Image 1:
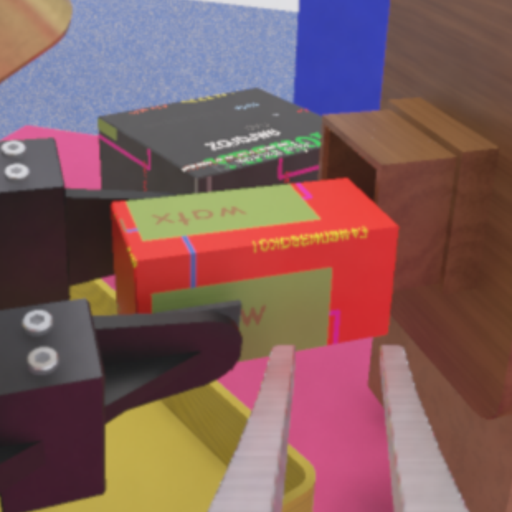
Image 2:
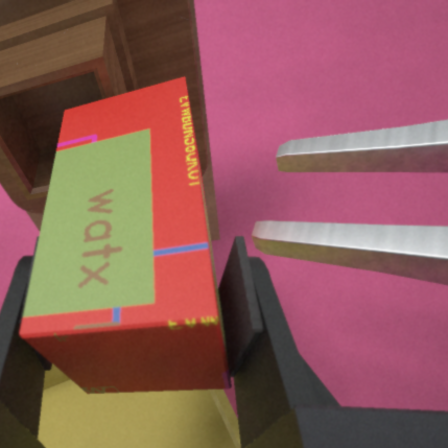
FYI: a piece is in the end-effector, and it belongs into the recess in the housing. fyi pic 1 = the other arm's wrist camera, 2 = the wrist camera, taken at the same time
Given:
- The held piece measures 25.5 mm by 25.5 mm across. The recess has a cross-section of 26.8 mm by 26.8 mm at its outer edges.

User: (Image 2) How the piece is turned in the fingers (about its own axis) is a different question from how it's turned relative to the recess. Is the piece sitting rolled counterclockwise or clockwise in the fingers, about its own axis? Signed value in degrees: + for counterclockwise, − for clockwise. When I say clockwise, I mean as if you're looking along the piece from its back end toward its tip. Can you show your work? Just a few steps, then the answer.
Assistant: Across its tip, its midline runs from (87, 154) to (192, 129)
Square in the fingers, that would run from (84, 143) to (192, 141)
So it's rolled about 14° counterclockwise
So: 14
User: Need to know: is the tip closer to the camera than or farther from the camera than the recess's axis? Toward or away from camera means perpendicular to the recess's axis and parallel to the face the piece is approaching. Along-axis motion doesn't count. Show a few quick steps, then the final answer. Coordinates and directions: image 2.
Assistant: Image 2: tip at (137, 142), recess at (58, 141)
Image 1: tip at (367, 253), recess at (344, 202)
Let g be the gap along the axis, d the offset away from image 2's camera, and s the offset to the right in image 2
s ≈ 18.6 mm
In image 2 it looks -3.6 mm out along the axis: 0.61 g + 0.78 d - 0.13 s = -3.6
In image 1 it looks -3.7 mm out along the axis: 0.92 g + 0.31 d - 0.26 s = -3.7
Solving: g = 2.4 mm, d = -3.4 mm
So: closer
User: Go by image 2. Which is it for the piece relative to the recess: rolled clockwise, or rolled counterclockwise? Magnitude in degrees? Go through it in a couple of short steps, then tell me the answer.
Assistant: Across its tip, its midline runs from (87, 154) to (192, 129)
Matched to the recess, that would run from (86, 153) to (192, 130)
So it's rolled about 1° counterclockwise
So: 1° counterclockwise
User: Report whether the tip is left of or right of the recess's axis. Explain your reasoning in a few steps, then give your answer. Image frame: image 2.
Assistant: Tip at (137, 142), recess at (58, 141)
Gap along the axis ≈ 2.4 mm
Pushed straight in, it lands at (137, 136)
Its miss has a component of 78.4 px right
Scale that way ≈ 4.21 px/mm
Offset = 78.4 / 4.21 = 18.6 mm
So: right
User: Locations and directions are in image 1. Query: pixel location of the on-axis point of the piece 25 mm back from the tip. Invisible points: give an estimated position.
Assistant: (259, 269)
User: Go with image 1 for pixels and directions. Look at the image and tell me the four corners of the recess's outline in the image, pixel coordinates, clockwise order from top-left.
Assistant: (326, 129), (374, 172), (364, 278), (319, 227)
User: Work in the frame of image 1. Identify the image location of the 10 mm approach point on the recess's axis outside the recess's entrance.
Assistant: (305, 206)
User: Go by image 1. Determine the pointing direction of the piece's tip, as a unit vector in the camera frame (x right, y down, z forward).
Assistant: [0.92, -0.10, 0.38]
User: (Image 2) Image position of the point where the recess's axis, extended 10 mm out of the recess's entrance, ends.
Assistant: (53, 169)
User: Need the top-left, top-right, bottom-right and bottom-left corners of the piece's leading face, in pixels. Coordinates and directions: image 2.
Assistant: (67, 110), (183, 78), (199, 170), (103, 190)
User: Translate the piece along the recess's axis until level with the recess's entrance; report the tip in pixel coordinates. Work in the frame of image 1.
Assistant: (377, 252)
